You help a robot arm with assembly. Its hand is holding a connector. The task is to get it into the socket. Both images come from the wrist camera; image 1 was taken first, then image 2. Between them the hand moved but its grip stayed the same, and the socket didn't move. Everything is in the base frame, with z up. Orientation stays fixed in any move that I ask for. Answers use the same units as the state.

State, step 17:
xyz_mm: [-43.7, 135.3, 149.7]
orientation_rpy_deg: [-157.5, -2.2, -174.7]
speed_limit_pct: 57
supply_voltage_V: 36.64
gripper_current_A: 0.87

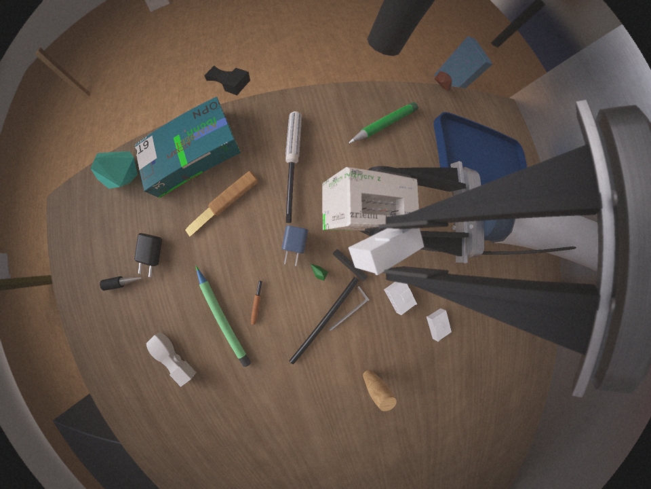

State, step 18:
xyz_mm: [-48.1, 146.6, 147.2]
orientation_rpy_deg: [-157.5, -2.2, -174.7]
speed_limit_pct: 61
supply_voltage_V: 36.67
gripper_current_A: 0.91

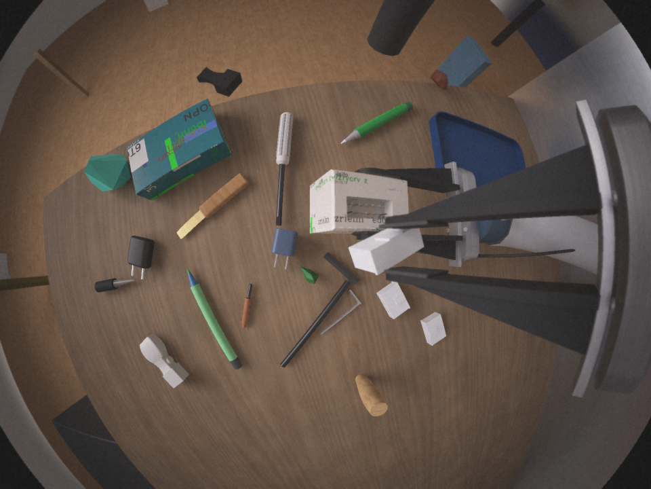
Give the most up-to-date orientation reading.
[-157.5, -2.2, -174.7]
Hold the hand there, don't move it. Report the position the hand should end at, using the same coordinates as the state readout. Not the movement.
[-48.1, 146.6, 147.2]
